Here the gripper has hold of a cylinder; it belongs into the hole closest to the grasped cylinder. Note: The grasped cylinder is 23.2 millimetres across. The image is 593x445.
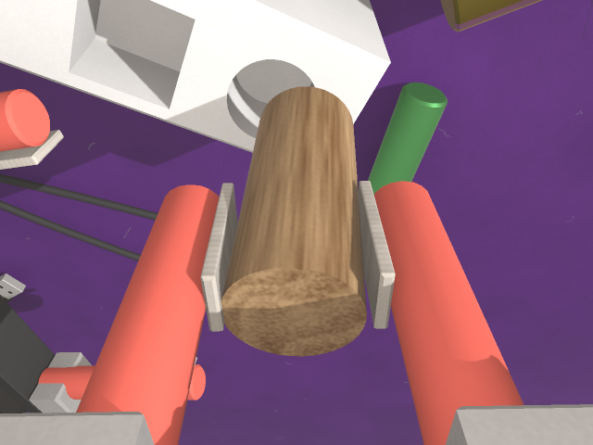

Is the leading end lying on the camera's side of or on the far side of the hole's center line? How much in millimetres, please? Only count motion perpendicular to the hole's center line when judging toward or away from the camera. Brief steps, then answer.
Leading end at (306, 130), hole at (272, 103)
Gap along the axis ≈ 11.1 mm
Pushed straight in, it lands at (305, 107)
Its miss has a component of 3.5 px away from the camera
Scale that way ≈ 3.43 px/mm
Offset = 3.5 / 3.43 = 1.0 mm
So: Far side, 1.0 mm

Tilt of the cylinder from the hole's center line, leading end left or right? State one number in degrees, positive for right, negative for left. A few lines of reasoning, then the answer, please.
Leading end at (306, 130)
50 mm back along its center line: (294, 289)
If it were straight, that would be at (311, 292)
The difference has a component of 16.9 px left
At about 5.96 px/mm, that's 16.9 / 5.96 = 2.8 mm
Its tail end leans asin(2.8 / 50) = 3° that way, so its leading end points right
So: 3

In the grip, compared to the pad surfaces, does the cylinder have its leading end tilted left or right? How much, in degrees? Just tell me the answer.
Right, 4°

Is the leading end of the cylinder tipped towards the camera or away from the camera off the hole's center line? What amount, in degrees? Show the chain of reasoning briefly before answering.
If it were straight, the cylinder would be seen about 32° from end-on
It's seen about 31° from end-on
Its tail end leans 32 - 31 = 1° towards the camera, so its leading end points away from the camera
So: Away, 1°
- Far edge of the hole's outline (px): (272, 141)
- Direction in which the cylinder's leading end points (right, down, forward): [0.05, -0.68, 0.74]
